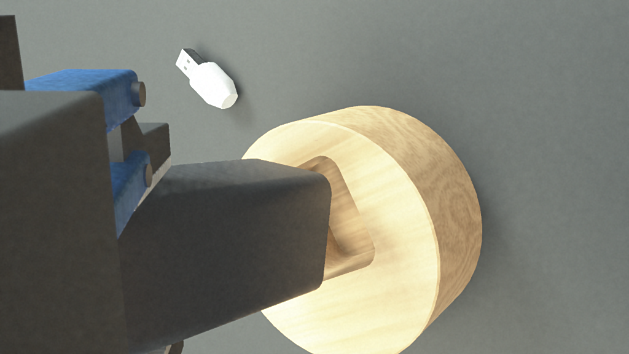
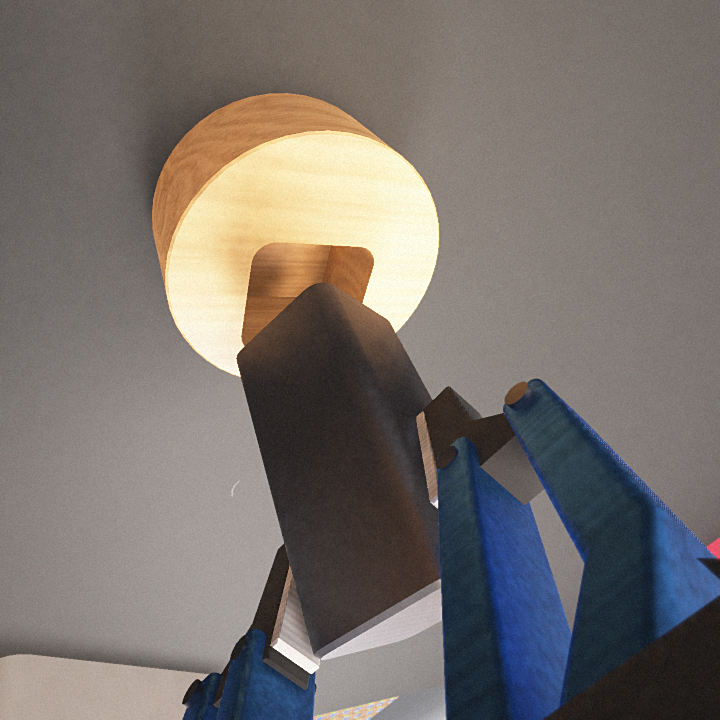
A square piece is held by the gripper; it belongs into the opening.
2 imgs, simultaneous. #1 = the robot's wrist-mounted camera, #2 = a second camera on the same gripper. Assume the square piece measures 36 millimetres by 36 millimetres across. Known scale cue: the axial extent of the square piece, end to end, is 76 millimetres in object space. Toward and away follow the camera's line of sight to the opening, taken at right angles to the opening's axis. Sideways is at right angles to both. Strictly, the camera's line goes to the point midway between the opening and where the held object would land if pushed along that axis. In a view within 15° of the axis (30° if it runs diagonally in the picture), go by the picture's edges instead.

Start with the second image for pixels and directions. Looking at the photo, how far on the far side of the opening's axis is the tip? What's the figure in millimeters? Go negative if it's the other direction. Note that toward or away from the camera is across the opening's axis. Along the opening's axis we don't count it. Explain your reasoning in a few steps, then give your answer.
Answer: The second image: tip at [316, 340], opening at [308, 300]
The first image: tip at [283, 222], opening at [312, 223]
Let g be the gap along the axis, d the offset away from the second image's camera, and s the offset to the right in the second image
s ≈ -3.6 mm
In the second image it looks 11.0 mm out along the axis: 0.63 g + 0.78 d + 0.01 s = 11.0
In the first image it looks -4.4 mm across the axis (down is positive): -0.85 d + 0.52 s = -4.4
Solving: g = 13.8 mm, d = 3.0 mm
Answer: 3.0

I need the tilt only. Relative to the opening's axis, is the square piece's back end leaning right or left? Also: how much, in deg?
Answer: 5° left

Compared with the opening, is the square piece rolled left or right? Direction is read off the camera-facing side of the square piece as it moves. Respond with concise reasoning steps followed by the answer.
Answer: Across its tip, its midline runs from [277, 374] to [358, 303]
Matched to the opening, that would run from [302, 377] to [331, 296]
So it's rolled about 31° right
Answer: Right

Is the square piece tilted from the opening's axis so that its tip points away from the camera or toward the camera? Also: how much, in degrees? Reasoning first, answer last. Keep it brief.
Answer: If it were straight, the square piece would be seen about 44° from end-on
It's seen about 51° from end-on
Its back end leans 51 - 44 = 7° away from the camera, so its tip points toward the camera
Answer: 7° toward
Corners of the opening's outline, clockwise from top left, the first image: [251, 190], [330, 149], [381, 261], [296, 290]
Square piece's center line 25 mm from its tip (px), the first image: [223, 235]
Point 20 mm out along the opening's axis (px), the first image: [274, 243]
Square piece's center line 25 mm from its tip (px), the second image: [344, 409]
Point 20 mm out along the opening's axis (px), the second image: [331, 340]
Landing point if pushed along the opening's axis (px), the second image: [301, 313]
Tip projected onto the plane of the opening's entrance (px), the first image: [309, 210]
